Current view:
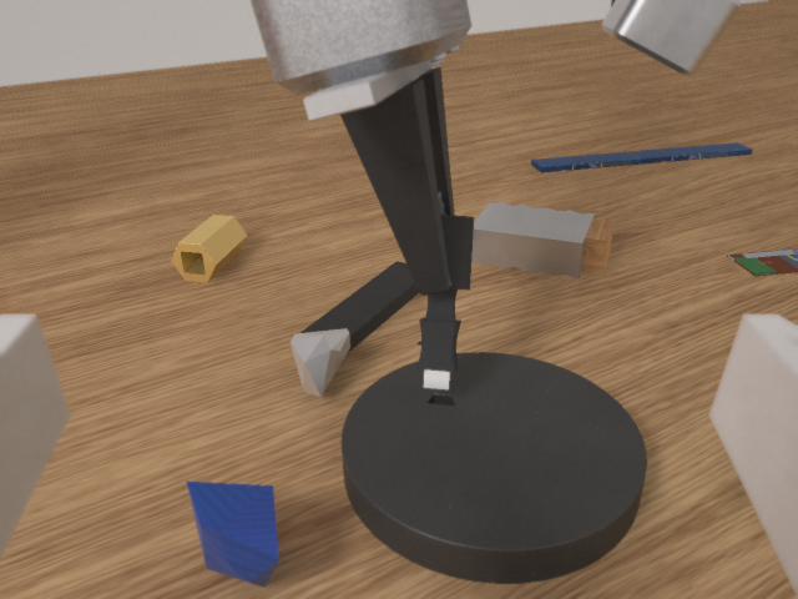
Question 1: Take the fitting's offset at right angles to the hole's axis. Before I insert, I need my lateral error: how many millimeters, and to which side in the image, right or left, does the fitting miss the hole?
1.9 mm, left
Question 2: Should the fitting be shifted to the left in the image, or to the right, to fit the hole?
It should be shifted to the right.
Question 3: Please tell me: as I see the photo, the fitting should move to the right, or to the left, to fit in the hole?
To the right
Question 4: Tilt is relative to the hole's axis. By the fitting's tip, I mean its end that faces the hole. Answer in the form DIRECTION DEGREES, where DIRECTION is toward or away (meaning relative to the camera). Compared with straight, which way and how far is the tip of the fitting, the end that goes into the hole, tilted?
toward 25.7
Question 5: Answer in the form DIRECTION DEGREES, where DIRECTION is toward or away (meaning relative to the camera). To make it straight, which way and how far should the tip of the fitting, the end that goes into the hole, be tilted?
away 25.7
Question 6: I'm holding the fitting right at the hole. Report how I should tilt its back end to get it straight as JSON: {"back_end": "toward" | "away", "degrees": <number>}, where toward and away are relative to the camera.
{"back_end": "toward", "degrees": 25.7}
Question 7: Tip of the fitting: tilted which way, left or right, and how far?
2.4° to the left
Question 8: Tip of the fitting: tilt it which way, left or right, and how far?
2.4° to the right
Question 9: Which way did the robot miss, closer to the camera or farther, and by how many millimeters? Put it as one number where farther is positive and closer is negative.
-4.6 mm
